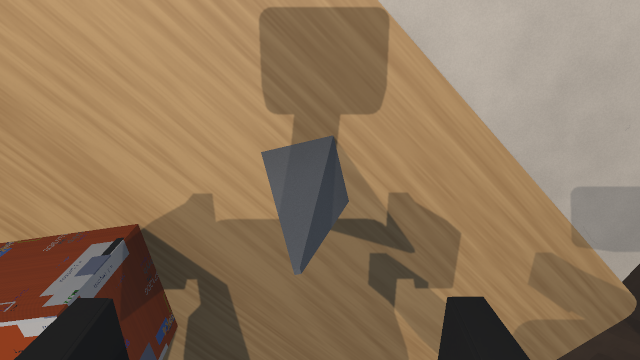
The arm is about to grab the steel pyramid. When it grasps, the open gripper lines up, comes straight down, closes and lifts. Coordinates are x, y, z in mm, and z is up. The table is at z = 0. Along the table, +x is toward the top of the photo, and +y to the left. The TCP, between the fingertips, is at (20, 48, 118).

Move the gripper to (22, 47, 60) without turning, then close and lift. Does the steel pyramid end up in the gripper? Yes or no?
Yes

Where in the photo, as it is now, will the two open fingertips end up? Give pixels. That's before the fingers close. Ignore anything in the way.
(196, 209) and (401, 208)

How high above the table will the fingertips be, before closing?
60 mm

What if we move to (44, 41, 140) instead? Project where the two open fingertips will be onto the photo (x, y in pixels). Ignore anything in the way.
(72, 321) and (545, 319)

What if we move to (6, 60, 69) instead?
(162, 259) and (368, 258)

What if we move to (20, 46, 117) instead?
(134, 328) and (450, 327)
